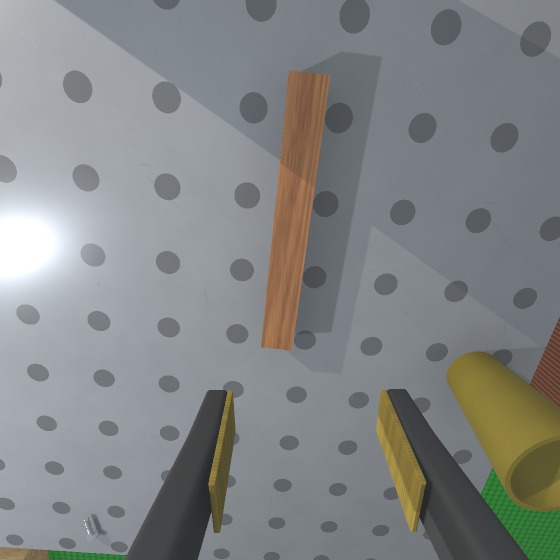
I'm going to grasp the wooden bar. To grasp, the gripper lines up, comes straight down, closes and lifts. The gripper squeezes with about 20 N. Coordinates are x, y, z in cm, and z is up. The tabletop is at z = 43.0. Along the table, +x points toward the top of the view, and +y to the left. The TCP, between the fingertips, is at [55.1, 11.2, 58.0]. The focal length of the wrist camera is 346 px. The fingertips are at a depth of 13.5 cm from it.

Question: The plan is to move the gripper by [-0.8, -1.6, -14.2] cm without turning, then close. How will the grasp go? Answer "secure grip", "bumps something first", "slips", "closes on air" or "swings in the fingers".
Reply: bumps something first

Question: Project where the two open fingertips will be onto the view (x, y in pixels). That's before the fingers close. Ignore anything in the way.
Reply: [277, 289] and [348, 289]

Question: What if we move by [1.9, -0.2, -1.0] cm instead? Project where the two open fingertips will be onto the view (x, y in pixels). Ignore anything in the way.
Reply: [239, 354] and [381, 353]

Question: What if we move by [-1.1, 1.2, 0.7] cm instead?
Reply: [203, 446] and [349, 446]
